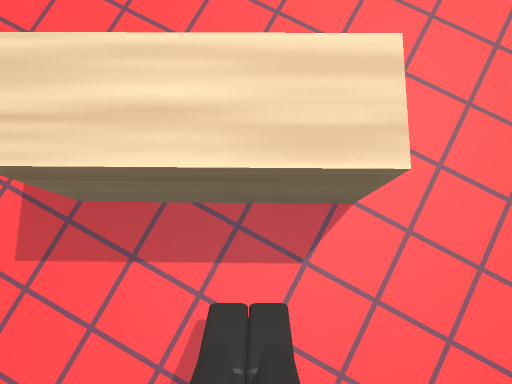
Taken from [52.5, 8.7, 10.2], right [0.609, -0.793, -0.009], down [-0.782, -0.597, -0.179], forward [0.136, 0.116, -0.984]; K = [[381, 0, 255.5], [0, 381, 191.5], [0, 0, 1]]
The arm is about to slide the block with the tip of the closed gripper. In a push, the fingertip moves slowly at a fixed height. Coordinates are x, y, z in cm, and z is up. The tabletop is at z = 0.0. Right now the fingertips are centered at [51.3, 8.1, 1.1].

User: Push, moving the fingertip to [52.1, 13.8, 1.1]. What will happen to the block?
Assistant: It slides, and turns clockwise by about 20° (seen from above).
